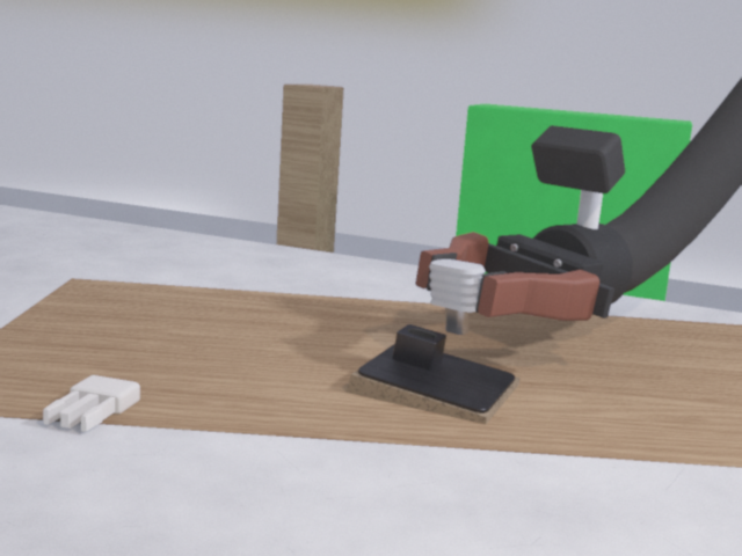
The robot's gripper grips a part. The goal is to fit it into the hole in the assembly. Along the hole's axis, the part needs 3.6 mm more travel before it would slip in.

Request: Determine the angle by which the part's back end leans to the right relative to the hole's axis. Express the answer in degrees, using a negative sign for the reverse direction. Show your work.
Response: Tip at [457, 331]
30 mm back along its center line: [456, 281]
If it were straight, that would be at [466, 282]
The difference has a component of 9.7 px to the left
At about 1.77 px/mm, that's 9.7 / 1.77 = 5.5 mm
Its back end leans asin(5.5 / 30) = 11° that way, so its tip points to the right
So: -11
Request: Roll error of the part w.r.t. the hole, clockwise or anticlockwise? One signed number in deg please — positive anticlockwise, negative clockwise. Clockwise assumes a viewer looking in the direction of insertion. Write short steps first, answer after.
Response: Across its tip, its midline runs from [448, 329] to [466, 333]
Matched to the hole, that would run from [446, 330] to [468, 332]
So it's rolled about 23° clockwise
So: -23
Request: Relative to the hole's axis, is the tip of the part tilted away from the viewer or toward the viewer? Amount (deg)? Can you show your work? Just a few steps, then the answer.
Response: If it were straight, the part would be seen about 72° from end-on
It's seen about 73° from end-on
Its back end leans 73 - 72 = 1° away from the viewer, so its tip points toward the viewer
So: 1 degree toward
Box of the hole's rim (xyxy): [408, 328, 435, 337]
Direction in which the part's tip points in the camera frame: [0.03, 0.97, 0.23]
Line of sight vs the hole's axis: 71 degrees
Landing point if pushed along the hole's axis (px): [456, 337]
